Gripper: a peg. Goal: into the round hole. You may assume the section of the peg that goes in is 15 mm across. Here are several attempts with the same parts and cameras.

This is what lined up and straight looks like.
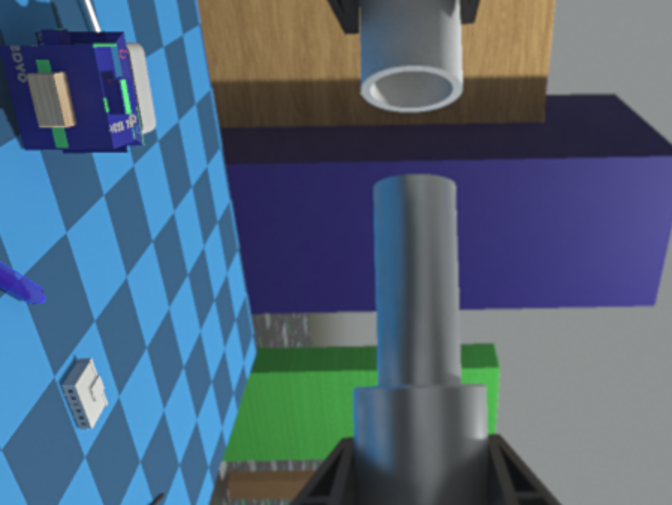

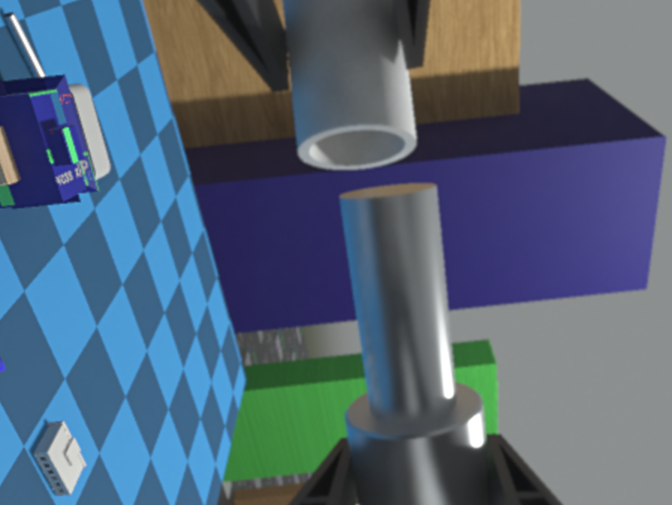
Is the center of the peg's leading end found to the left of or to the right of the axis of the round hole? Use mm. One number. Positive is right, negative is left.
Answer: 4.0

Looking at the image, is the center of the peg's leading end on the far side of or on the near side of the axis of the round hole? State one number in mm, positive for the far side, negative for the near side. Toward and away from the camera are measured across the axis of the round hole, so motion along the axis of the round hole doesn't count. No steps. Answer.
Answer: -2.8

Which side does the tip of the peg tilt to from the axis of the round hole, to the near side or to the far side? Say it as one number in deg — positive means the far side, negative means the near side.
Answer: -22.7

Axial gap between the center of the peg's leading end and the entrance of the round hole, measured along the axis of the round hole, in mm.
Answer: 8.0 mm

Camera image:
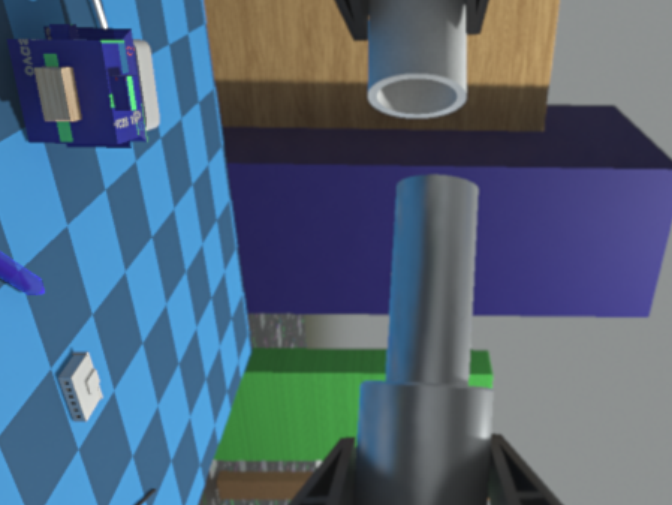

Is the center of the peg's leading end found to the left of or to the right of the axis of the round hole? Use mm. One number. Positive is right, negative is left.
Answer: 3.8

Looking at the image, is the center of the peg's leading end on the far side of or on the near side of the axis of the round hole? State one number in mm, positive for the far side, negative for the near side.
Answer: -2.4

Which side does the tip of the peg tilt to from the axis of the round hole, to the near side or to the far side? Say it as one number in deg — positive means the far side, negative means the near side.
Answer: 0.7

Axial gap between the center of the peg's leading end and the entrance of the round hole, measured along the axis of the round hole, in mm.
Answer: 18.5 mm

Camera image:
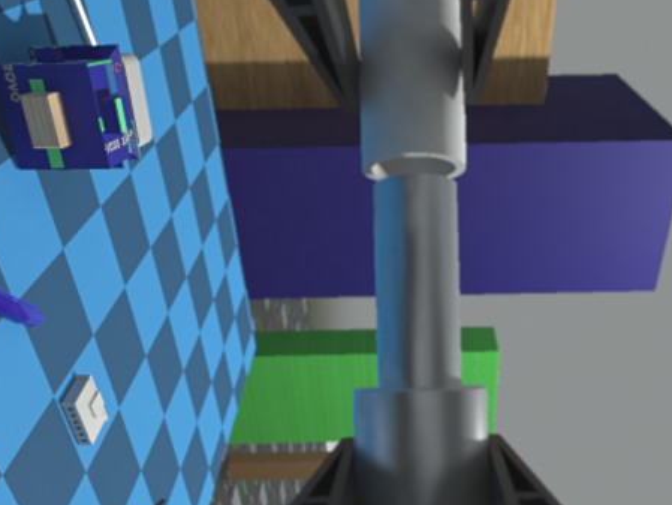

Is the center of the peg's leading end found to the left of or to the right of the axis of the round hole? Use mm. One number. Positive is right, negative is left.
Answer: 0.1

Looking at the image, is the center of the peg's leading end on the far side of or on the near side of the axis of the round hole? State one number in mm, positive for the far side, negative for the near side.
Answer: -0.1

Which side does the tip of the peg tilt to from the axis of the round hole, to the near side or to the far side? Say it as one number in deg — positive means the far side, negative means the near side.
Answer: 0.0

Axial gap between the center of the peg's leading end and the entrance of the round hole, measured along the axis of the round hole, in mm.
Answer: 3.0 mm

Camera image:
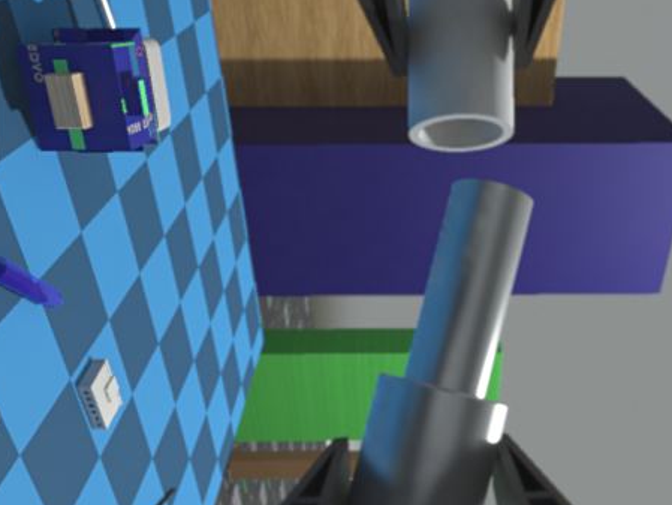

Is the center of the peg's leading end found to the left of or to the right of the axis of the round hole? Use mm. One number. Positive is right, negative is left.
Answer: 5.5

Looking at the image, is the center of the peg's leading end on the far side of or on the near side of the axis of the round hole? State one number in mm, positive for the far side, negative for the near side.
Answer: 2.0

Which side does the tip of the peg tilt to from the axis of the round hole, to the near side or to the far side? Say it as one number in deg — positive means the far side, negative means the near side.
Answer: 2.4

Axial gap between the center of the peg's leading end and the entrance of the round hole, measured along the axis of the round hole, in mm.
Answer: 10.7 mm

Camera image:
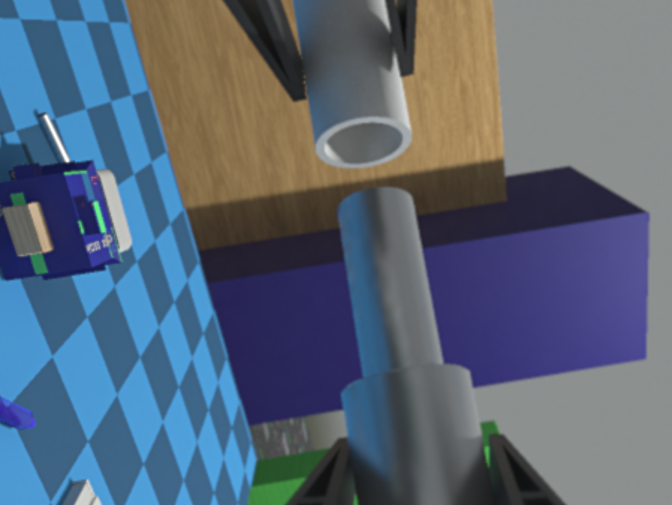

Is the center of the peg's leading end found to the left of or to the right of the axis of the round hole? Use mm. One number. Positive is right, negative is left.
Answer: 0.1

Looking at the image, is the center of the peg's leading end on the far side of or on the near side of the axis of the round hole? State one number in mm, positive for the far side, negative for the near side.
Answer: 6.0

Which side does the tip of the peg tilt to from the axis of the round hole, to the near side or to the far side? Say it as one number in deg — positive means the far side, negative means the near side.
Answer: 3.9

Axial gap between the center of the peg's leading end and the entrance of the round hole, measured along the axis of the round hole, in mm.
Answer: 10.4 mm

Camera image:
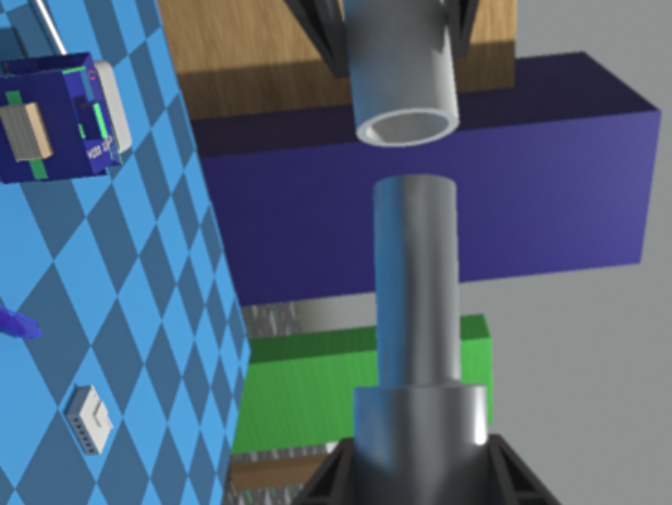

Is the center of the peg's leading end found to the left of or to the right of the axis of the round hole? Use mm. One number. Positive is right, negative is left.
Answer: 0.0

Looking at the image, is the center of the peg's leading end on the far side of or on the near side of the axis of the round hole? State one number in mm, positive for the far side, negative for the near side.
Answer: 0.0

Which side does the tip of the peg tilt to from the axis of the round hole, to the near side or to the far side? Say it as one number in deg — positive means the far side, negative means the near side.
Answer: 2.5

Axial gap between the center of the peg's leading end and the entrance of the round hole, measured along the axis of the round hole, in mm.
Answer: 10.9 mm
